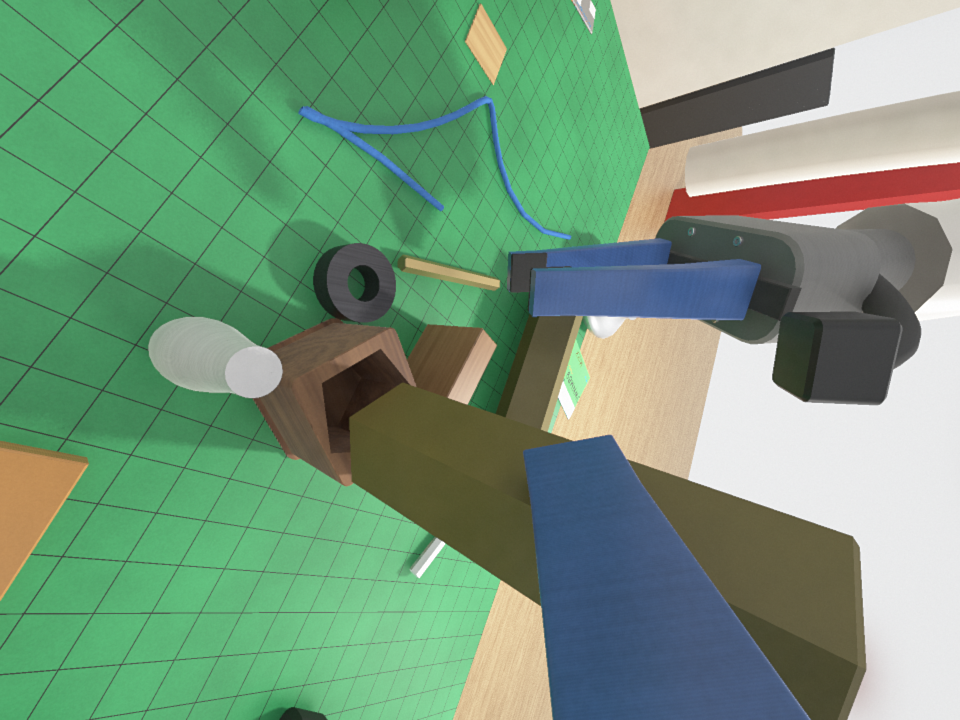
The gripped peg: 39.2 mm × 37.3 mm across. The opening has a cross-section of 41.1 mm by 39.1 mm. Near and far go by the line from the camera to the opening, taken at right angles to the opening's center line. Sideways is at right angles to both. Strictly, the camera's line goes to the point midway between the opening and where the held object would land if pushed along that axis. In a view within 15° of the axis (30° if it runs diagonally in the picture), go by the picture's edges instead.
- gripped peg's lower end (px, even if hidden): (387, 434)
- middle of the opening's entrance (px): (370, 405)
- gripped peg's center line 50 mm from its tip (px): (492, 485)
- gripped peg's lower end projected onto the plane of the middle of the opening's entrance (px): (380, 431)
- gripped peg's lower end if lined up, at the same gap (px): (377, 407)
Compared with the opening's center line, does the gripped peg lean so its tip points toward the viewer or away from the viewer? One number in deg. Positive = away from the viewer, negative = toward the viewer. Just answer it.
-5
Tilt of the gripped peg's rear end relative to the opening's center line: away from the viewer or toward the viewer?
away
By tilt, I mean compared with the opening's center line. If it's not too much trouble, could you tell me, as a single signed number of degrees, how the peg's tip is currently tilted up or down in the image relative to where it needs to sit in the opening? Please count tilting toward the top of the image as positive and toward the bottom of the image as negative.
+3°
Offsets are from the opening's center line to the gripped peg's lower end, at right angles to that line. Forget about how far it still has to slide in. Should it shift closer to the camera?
Yes
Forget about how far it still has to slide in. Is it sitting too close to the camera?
No
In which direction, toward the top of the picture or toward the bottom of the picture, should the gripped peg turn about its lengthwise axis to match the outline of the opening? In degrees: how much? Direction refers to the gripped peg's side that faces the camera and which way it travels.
down, 2 degrees
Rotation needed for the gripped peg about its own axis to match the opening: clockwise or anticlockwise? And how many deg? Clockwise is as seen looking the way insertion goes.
anticlockwise, 2 degrees
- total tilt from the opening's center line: 6 degrees
